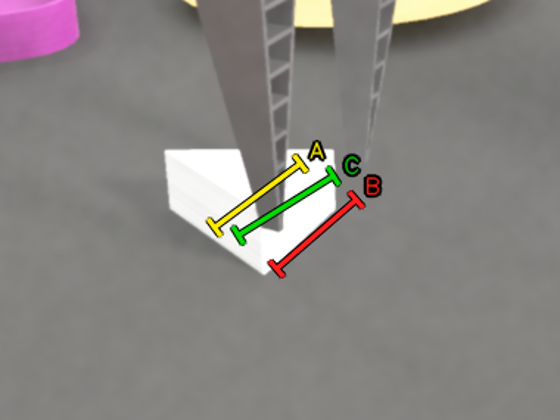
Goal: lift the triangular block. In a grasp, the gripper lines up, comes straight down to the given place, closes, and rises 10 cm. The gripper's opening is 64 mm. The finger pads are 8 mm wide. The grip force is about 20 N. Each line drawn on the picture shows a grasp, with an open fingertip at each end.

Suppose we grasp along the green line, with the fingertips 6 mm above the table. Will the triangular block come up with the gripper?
No.
